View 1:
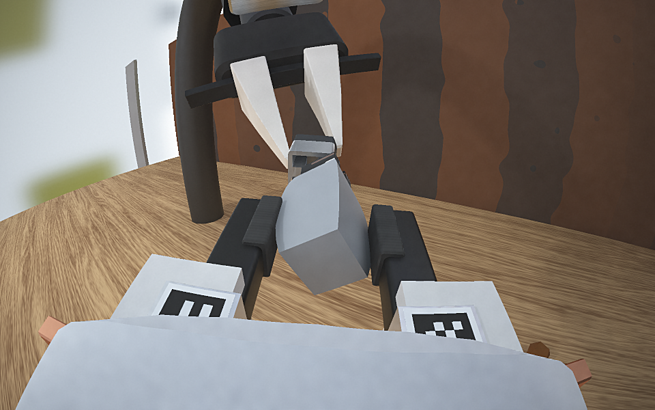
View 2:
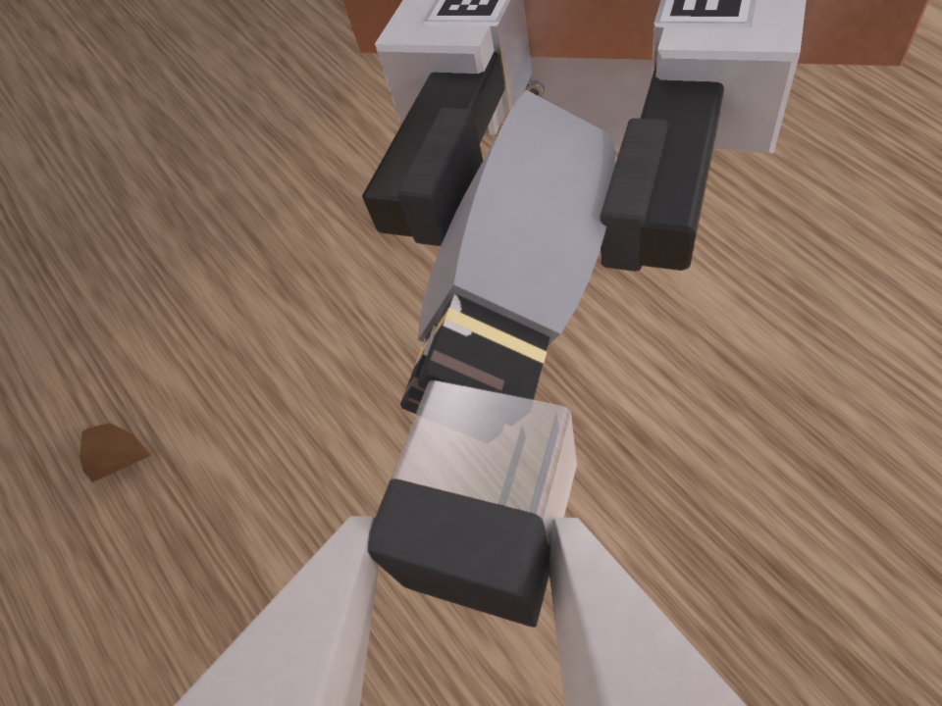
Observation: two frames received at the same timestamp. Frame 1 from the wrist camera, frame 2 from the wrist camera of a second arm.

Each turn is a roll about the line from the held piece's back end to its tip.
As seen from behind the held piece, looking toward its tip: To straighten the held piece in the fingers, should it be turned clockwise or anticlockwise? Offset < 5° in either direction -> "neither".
Clockwise
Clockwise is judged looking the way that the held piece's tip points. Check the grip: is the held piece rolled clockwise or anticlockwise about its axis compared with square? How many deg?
31.2° anticlockwise
